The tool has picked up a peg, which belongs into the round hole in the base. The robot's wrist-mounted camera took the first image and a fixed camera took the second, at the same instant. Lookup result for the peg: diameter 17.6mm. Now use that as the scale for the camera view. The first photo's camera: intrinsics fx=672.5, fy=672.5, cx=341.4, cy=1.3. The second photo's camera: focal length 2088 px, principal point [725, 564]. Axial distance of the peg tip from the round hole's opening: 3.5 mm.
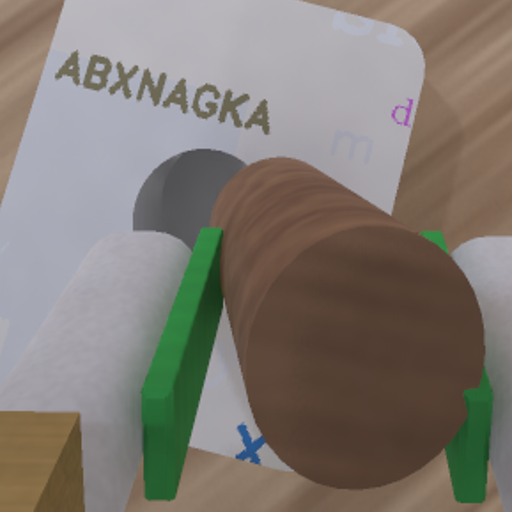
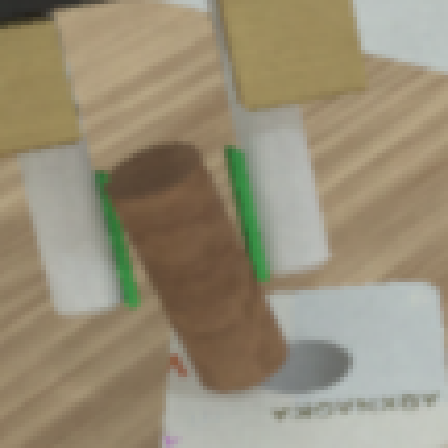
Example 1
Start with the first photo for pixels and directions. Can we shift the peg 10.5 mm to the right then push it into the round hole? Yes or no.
No. That move goes the wrong way. Swing the peg's rear end 13° to the left, pivoting on its tip. Move the peg 10.5 mm to the left. Then push it straight in.

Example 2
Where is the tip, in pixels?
[277, 225]

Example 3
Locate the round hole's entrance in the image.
[202, 219]

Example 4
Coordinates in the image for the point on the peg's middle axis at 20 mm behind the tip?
[307, 267]

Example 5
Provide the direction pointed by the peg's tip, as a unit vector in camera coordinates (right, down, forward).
[-0.25, 0.11, 0.96]

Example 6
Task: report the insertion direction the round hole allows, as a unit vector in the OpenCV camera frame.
[-0.02, 0.12, 0.99]

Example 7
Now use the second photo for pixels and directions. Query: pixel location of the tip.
[244, 363]

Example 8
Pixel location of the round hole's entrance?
[302, 366]

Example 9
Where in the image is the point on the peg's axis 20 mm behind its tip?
[202, 275]

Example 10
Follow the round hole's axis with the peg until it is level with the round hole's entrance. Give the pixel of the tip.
[247, 378]

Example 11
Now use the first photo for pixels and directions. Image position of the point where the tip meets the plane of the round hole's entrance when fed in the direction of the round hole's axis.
[279, 220]

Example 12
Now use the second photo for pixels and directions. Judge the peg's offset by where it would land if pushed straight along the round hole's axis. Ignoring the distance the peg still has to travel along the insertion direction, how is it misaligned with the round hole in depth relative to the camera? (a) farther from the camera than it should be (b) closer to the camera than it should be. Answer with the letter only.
b

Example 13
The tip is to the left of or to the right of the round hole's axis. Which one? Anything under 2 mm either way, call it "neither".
left

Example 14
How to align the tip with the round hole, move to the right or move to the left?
right
